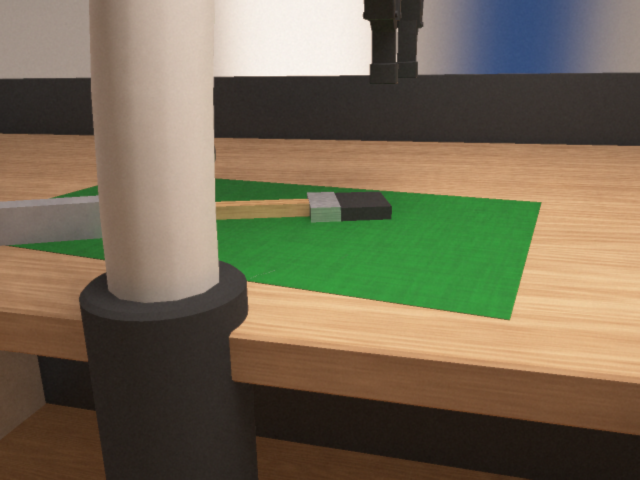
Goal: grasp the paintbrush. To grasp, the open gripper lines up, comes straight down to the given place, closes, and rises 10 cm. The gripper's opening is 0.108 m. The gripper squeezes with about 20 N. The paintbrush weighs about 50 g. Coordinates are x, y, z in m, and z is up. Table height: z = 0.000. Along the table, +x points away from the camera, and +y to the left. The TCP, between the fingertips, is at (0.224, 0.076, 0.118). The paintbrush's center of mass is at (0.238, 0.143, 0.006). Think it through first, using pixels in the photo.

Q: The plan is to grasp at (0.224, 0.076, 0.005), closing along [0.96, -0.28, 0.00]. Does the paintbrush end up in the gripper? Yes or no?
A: Open fingertips: (382, 227) and (402, 197)
Their height above the table: 0.005 m
Way in: clear.
The fingers overlap it by 0.007 m from their tips.
They meet a corner or a slope.
That's too steep for friction to hold.
Answer: No
